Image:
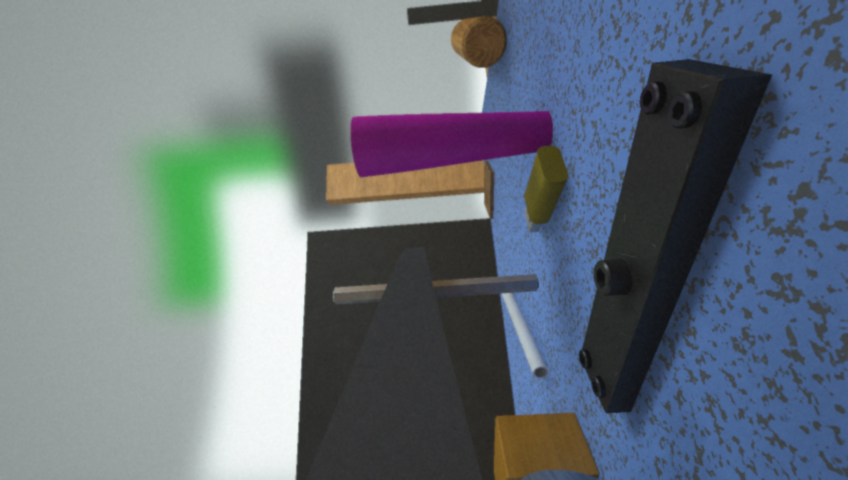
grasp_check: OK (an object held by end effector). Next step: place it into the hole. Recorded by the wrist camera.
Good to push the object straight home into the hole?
Yes. It's lined up and straight, so slide it straight in.
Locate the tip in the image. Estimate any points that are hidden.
[536, 282]
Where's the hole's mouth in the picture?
[600, 278]
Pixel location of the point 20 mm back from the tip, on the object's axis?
[454, 288]
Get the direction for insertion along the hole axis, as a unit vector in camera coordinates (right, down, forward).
[1.00, -0.07, -0.05]
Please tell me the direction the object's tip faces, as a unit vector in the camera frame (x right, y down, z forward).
[1.00, -0.07, -0.05]
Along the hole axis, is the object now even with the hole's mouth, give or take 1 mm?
no
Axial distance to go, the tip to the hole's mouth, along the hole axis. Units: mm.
15.1 mm
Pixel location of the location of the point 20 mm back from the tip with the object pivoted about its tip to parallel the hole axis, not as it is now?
[454, 288]
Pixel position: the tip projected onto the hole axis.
[536, 282]
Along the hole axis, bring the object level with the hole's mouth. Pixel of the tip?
[600, 278]
